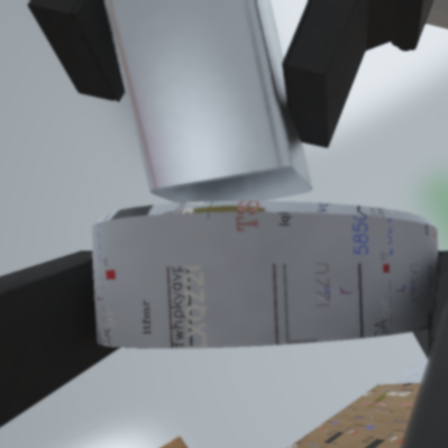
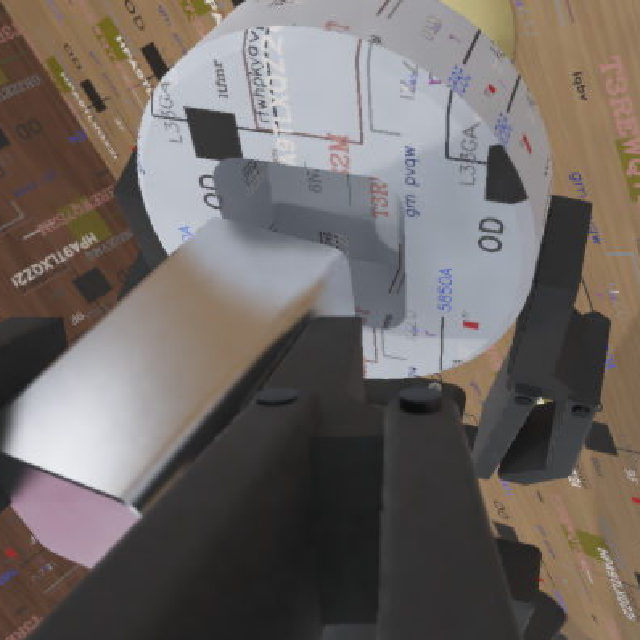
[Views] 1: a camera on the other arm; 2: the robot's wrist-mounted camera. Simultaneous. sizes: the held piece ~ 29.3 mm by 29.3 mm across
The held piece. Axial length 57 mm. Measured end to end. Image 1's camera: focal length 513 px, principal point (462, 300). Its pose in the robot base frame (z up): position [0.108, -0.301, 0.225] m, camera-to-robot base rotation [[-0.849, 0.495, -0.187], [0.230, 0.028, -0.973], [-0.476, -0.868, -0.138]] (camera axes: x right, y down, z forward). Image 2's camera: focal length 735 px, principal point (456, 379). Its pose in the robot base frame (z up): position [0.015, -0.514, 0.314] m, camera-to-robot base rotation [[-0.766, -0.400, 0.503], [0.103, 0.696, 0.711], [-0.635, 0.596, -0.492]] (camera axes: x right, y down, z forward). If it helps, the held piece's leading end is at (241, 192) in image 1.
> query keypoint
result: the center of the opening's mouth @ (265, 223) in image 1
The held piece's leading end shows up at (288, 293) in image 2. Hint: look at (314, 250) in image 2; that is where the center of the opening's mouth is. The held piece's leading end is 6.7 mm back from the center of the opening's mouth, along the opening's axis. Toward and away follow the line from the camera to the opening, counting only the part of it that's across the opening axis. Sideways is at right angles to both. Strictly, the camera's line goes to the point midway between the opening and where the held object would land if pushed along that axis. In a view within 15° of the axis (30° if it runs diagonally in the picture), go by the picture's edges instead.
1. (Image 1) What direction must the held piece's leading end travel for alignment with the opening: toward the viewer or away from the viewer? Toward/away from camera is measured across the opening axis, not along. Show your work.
Image 1: tip at (241, 192), opening at (265, 223)
Image 2: tip at (288, 293), opening at (314, 250)
Let g be the gap along the axis, d the offset away from image 1's camera, and s the offset to the right in image 1
s ≈ -5.2 mm
In image 1 it looks 7.2 mm out along the axis: 0.99 g - 0.12 d = 7.2
In image 2 it looks -0.3 mm across the axis (right is positive): -0.7 d + 0.71 s = -0.3
Solving: g = 6.7 mm, d = -4.8 mm
=> away

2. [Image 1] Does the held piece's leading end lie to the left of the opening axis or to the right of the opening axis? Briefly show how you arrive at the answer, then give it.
Tip at (241, 192), opening at (265, 223)
Gap along the axis ≈ 6.7 mm
Pushed straight in, it lands at (242, 220)
Its miss has a component of 23.4 px to the left
Scale that way ≈ 4.52 px/mm
Offset = 23.4 / 4.52 = 5.2 mm
=> left

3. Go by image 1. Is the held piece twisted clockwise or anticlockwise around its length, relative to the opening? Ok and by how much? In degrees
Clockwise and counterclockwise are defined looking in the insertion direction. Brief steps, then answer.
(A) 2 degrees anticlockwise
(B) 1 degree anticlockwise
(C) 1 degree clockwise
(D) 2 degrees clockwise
Across its tip, its midline runs from (175, 203) to (304, 180)
Matched to the opening, that would run from (176, 204) to (304, 180)
So it's rolled about 2° anticlockwise
=> A
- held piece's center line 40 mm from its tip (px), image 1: (201, 18)
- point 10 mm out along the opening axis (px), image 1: (264, 182)
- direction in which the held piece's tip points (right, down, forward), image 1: [0.20, 0.98, 0.05]
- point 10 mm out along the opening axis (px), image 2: (296, 283)
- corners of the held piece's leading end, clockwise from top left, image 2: (205, 212), (348, 249), (363, 367), (239, 330)
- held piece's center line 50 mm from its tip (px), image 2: (113, 495)
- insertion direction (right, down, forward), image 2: [0.21, -0.71, 0.67]
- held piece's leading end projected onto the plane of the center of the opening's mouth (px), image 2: (300, 272)

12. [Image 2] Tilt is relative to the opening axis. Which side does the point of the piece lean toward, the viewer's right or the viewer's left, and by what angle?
The viewer's right, 9°

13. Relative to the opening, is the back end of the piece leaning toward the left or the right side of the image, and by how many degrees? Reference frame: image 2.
Toward the left side, 9 degrees
